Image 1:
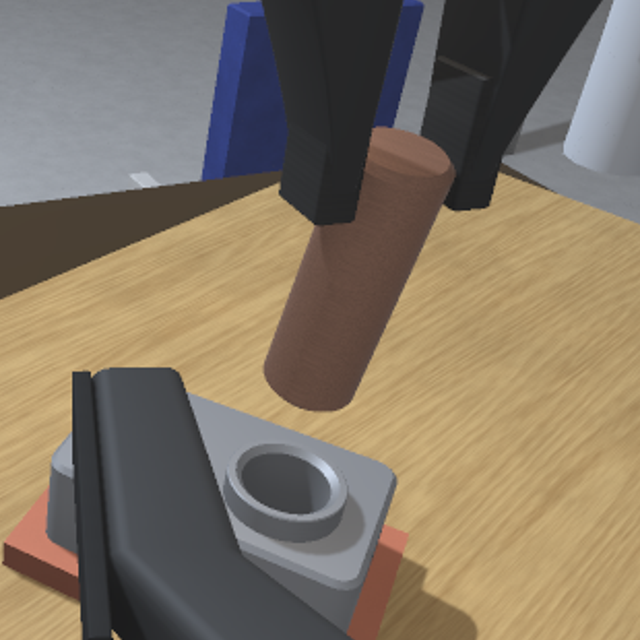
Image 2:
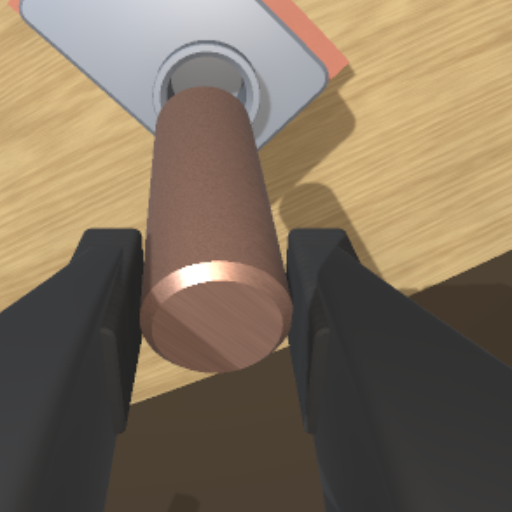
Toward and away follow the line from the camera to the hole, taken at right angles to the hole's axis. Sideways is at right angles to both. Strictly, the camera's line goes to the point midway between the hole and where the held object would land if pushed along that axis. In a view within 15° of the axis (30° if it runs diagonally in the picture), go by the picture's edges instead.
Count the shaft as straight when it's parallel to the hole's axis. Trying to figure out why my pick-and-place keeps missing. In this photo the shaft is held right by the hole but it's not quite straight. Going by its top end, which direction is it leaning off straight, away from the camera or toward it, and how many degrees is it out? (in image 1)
Toward the camera, 5.4°
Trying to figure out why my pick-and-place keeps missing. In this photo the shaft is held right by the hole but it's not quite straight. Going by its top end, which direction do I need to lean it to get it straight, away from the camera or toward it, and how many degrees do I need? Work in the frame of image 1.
Away from the camera, 5.4°
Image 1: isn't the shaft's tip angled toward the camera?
no
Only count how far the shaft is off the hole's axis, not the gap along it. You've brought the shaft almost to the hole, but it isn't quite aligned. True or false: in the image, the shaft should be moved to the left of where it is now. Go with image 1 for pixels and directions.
False
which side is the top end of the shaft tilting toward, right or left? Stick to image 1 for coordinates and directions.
right
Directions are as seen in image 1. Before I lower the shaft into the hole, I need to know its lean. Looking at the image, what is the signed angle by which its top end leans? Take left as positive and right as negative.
-6.4°
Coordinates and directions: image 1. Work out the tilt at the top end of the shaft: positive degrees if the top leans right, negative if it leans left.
+6.4°
